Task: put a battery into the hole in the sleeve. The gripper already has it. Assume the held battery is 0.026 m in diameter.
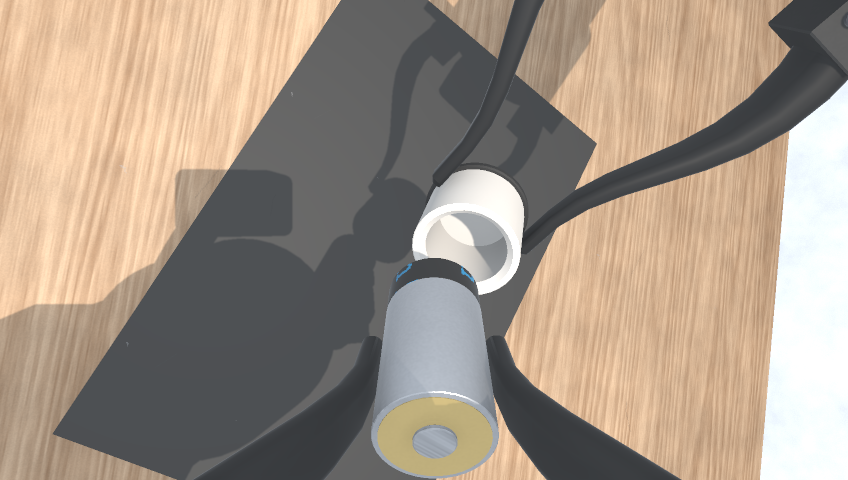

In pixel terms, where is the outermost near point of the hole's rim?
[475, 217]
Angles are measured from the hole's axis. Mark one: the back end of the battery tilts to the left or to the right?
right
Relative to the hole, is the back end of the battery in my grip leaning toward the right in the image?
Yes
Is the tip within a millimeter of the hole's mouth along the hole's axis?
no
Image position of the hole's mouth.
[464, 252]
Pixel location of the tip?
[433, 295]
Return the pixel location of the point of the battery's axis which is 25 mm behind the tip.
[434, 354]
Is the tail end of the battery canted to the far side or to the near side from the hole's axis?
near side
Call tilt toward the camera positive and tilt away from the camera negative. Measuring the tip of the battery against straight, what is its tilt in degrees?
-5.4°
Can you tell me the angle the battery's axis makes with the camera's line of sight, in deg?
35.4
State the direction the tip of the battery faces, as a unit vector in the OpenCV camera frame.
[0.01, -0.48, 0.88]
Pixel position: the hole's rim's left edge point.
[425, 240]
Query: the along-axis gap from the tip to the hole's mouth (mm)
24.9
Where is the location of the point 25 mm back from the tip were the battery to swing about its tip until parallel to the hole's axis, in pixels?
[413, 356]
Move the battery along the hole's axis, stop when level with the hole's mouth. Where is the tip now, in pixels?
[448, 249]
